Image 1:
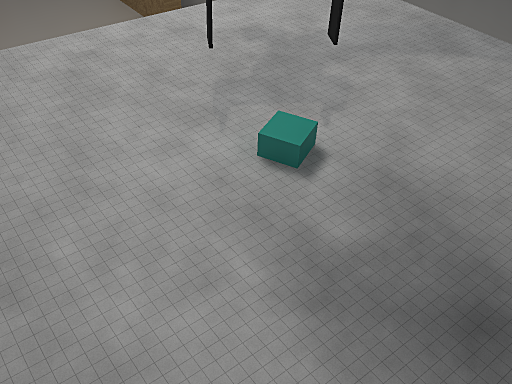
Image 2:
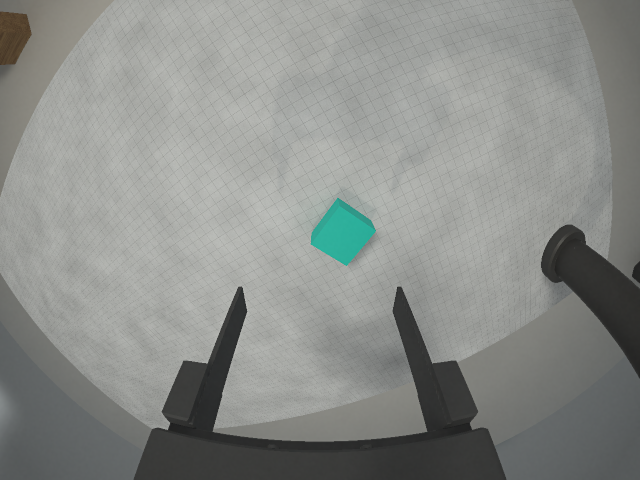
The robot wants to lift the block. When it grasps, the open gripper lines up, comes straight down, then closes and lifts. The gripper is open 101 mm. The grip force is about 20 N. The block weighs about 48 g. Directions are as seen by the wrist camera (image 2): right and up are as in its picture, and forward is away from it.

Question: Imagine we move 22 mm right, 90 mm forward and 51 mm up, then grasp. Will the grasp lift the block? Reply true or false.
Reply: true

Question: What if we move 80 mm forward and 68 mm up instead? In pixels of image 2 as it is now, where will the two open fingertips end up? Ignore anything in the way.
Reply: (267, 211) and (372, 211)

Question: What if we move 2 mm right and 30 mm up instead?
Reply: (246, 255) and (398, 255)

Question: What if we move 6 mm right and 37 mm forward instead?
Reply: (264, 289) and (388, 289)

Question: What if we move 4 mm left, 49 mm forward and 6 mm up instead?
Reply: (256, 280) and (375, 280)
